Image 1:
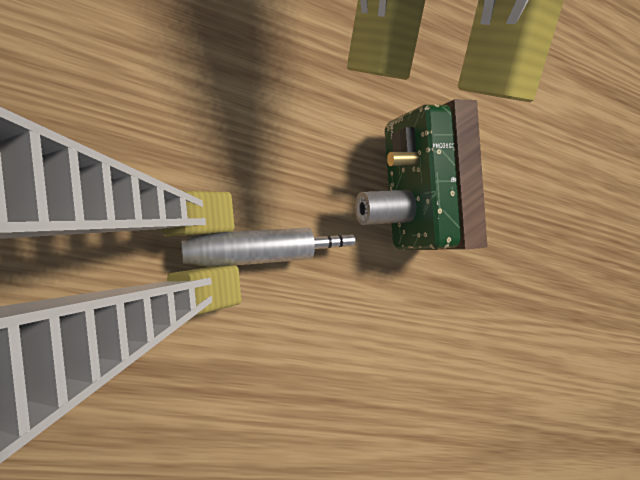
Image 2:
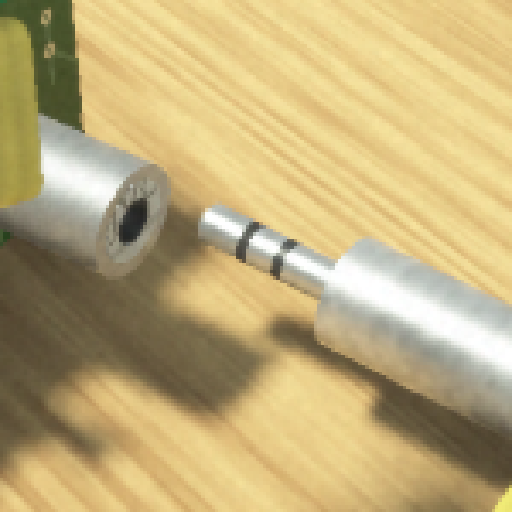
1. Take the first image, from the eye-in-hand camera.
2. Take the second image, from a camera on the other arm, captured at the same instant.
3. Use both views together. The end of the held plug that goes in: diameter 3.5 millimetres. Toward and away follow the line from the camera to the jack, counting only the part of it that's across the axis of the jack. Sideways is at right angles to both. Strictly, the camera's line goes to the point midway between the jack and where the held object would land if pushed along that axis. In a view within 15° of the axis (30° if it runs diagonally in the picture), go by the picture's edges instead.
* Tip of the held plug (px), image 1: (354, 240)
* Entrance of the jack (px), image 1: (362, 208)
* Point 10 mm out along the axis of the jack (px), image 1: (330, 210)
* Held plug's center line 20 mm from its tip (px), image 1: (289, 244)
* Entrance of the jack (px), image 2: (133, 221)
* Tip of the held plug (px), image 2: (206, 220)
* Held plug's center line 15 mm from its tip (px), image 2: (357, 295)
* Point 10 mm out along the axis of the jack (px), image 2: (238, 268)
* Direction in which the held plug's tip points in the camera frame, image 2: [-0.85, -0.34, 0.40]
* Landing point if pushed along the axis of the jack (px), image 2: (204, 219)
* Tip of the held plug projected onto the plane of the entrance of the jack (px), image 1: (354, 240)

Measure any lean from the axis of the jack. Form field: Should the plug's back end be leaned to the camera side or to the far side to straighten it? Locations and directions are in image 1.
The back end should be leaned 3° to the camera side.

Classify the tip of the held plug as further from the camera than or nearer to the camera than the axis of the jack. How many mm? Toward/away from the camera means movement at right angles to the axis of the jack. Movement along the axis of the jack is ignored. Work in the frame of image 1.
6.6 mm further
